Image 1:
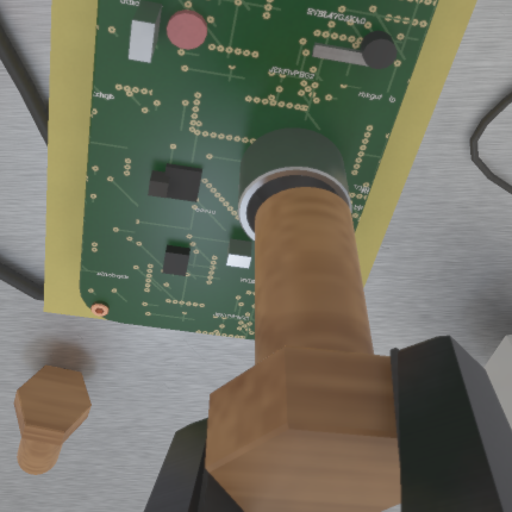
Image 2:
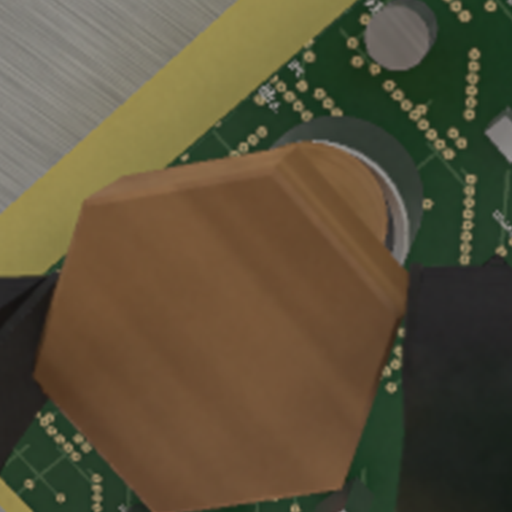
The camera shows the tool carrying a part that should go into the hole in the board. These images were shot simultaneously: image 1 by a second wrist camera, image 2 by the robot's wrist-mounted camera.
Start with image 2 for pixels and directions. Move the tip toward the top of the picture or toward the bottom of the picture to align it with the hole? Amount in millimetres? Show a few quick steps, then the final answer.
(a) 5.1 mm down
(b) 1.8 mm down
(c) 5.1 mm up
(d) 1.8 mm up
Tip at (309, 218), hole at (317, 230)
Gap along the axis ≈ 1.0 mm
Pushed straight in, it lands at (311, 215)
Its miss has a component of 14.4 px toward the top of the picture
Scale that way ≈ 8.11 px/mm
Offset = 14.4 / 8.11 = 1.8 mm
So: b
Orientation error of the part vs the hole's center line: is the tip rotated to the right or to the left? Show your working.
Tip at (309, 218)
30 mm back along its center line: (252, 295)
If it were straight, that would be at (234, 321)
The difference has a component of 18.4 px to the right
At about 10.57 px/mm, that's 18.4 / 10.57 = 1.7 mm
Its back end leans asin(1.7 / 30) = 3° that way, so its tip points to the left
So: left
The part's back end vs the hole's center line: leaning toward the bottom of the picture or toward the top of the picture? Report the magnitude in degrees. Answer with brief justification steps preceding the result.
Tip at (309, 218)
30 mm back along its center line: (252, 295)
If it were straight, that would be at (234, 321)
The difference has a component of 26.4 px toward the top of the picture
At about 10.15 px/mm, that's 26.4 / 10.15 = 2.6 mm
Its back end leans asin(2.6 / 30) = 5° that way, so its tip points toward the bottom of the picture
So: up, 5°
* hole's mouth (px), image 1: (294, 213)
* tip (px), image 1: (303, 221)
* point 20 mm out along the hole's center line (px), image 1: (300, 298)
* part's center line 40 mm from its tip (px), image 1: (321, 446)
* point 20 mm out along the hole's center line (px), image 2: (273, 294)
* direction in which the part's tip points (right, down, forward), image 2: [0.06, -0.14, 0.99]
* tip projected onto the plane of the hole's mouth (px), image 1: (303, 217)
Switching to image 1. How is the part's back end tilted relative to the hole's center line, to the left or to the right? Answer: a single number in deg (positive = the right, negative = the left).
0
